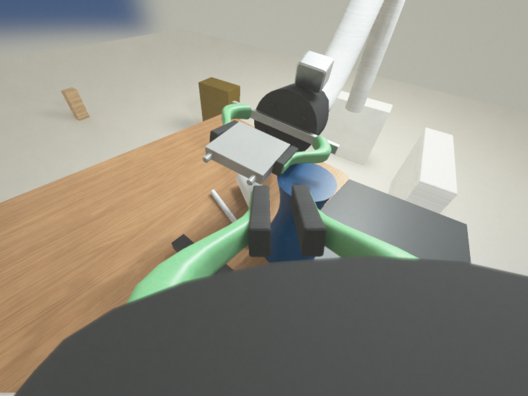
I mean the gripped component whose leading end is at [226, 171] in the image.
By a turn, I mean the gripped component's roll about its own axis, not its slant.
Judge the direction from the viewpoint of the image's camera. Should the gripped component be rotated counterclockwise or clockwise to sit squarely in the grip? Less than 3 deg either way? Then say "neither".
neither

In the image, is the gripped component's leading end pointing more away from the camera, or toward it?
toward

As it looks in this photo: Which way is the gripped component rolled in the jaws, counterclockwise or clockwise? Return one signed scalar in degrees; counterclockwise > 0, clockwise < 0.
0.0

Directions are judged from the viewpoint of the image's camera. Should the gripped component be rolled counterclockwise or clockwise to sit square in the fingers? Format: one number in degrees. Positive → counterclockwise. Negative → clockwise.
0.0
